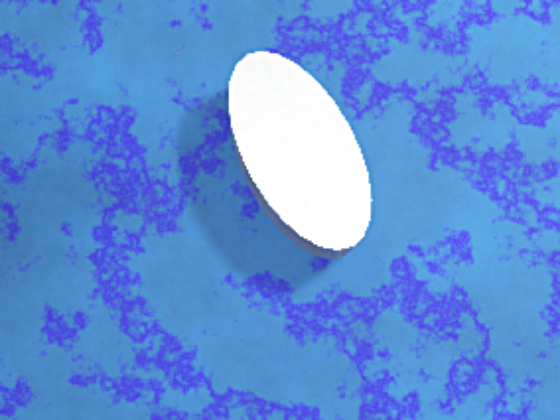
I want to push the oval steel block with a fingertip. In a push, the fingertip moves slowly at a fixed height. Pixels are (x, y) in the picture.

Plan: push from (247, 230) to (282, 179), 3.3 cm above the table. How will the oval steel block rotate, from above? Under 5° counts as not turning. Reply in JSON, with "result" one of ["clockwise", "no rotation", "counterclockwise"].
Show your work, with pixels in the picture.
In the picture, it goes mostly up.
The center of mass is at (298, 159). Projected to the push's height, it's at (299, 154).
The push's line passes through the center of mass.
Pushing up, through the center of mass, slides it with almost no turn.
Answer: {"result": "no rotation"}
